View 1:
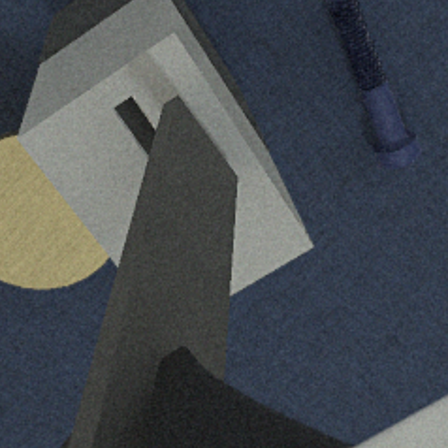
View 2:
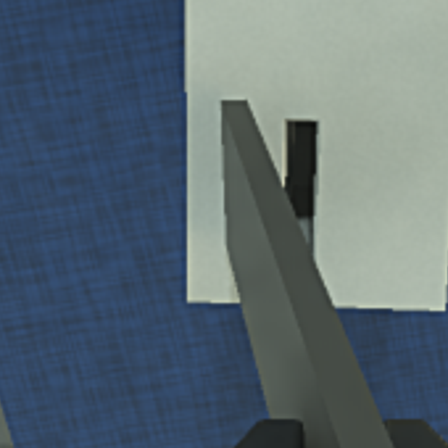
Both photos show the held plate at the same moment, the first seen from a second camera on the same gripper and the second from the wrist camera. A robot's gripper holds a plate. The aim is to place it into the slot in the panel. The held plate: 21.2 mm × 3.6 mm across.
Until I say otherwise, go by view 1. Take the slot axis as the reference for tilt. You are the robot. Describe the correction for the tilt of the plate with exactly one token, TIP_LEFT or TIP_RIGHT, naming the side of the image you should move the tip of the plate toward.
TIP_LEFT
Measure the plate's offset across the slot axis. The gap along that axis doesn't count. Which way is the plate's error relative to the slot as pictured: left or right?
Right
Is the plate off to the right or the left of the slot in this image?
The right
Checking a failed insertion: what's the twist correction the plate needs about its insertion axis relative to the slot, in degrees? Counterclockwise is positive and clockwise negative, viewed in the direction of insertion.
-2°
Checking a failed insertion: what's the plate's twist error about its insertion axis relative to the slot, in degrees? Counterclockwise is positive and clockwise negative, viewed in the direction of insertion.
2°
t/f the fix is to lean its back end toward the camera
true
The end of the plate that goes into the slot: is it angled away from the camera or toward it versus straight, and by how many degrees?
Toward the camera, 3°
